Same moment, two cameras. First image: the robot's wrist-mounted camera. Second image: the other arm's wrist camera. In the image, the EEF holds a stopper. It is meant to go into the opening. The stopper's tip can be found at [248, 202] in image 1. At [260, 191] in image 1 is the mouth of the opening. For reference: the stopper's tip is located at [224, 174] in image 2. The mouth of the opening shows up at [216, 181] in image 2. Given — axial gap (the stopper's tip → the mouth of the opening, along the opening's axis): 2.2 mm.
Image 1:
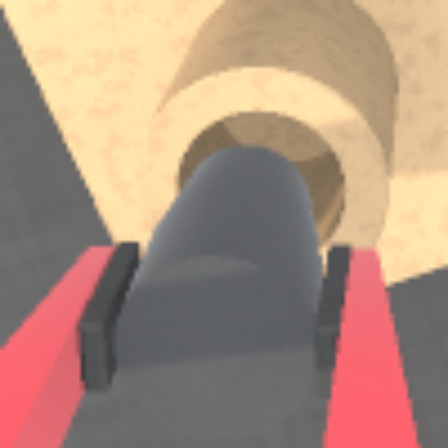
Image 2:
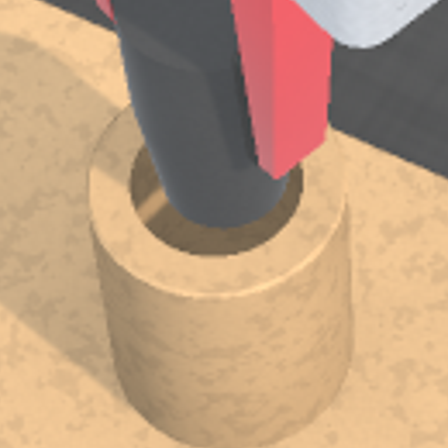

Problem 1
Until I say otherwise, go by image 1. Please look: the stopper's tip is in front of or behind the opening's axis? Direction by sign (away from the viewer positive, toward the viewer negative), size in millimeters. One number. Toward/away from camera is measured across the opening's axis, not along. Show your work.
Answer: Image 1: leading end at [248, 202], opening at [260, 191]
Image 2: leading end at [224, 174], opening at [216, 181]
Let g be the gap along the axis, d the offset away from image 1's camera, and s the offset to the right in image 1
s ≈ -0.9 mm
In image 1 it looks 1.4 mm out along the axis: 0.39 g + 0.92 d + 0.01 s = 1.4
In image 2 it looks 0.9 mm across the axis (right is positive): 0.95 d - 0.32 s = 0.9
Solving: g = 2.1 mm, d = 0.6 mm
Answer: 0.6
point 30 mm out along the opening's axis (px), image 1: [223, 327]
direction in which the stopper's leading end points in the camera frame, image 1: [0.01, -0.46, 0.89]
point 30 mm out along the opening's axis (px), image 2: [199, 11]
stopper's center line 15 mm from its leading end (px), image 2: [216, 88]
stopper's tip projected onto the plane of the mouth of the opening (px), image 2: [226, 186]
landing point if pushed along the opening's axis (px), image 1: [250, 194]
